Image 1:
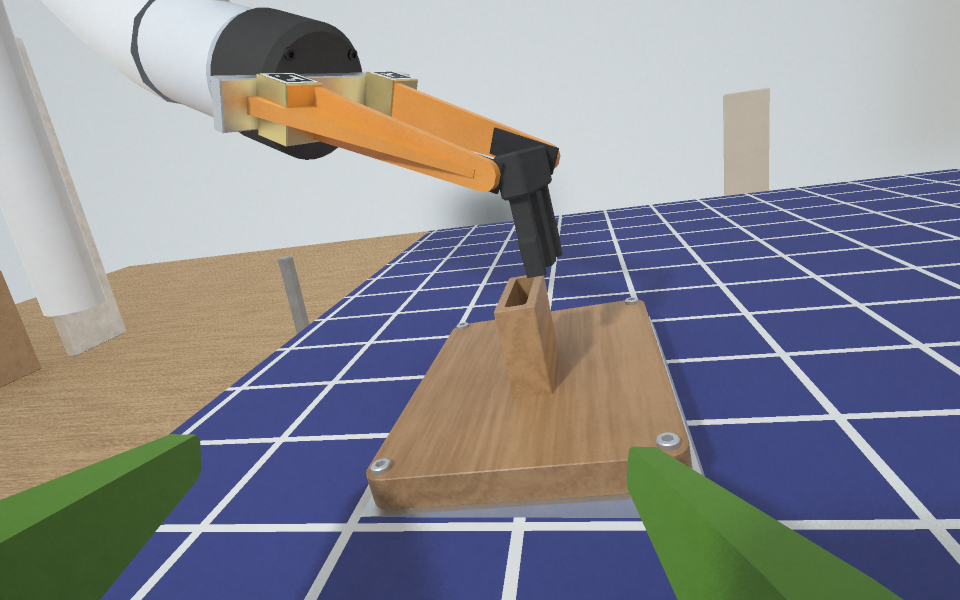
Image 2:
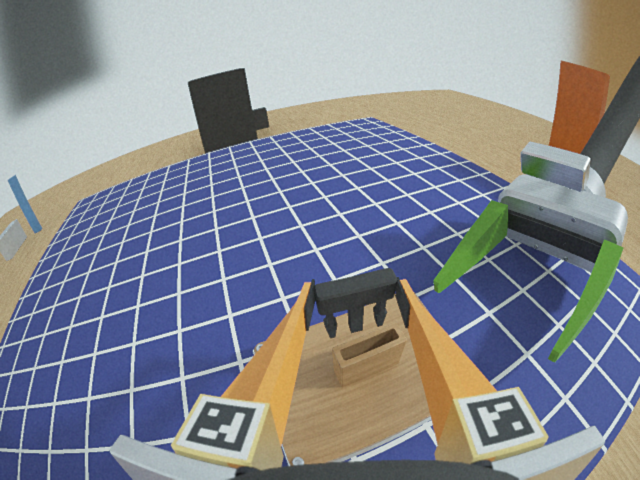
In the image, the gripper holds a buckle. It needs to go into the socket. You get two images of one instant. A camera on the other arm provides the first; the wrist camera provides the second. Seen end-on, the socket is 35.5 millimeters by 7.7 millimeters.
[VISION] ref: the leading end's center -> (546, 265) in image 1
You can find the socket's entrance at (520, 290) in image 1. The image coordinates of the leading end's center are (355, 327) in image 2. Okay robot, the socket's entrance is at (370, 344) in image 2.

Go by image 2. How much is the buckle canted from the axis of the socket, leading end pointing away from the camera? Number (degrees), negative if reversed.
2.7
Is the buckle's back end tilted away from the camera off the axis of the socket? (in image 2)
No
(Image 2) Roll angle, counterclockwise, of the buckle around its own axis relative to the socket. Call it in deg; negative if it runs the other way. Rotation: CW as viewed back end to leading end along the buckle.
-9.2
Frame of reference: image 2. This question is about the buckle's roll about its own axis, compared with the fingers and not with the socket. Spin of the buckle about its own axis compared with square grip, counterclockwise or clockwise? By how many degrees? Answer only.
Counterclockwise, 14.5°
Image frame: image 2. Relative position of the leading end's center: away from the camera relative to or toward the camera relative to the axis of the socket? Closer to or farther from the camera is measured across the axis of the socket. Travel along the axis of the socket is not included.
Away
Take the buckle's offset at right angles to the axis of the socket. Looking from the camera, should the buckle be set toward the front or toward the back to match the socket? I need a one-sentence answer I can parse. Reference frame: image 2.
It should be set toward the front.
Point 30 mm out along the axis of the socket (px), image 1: (504, 210)
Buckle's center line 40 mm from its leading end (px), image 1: (521, 157)
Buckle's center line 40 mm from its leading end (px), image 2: (355, 285)
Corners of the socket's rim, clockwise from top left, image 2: (338, 350), (393, 327), (400, 337), (344, 361)
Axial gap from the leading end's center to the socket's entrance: 7 mm
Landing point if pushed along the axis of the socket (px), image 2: (355, 333)
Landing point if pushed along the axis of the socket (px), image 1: (549, 282)
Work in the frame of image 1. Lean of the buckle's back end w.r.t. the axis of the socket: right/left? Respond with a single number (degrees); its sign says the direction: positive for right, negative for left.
-1.8
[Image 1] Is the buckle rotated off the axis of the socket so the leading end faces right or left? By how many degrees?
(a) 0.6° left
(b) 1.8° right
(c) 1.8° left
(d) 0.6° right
b
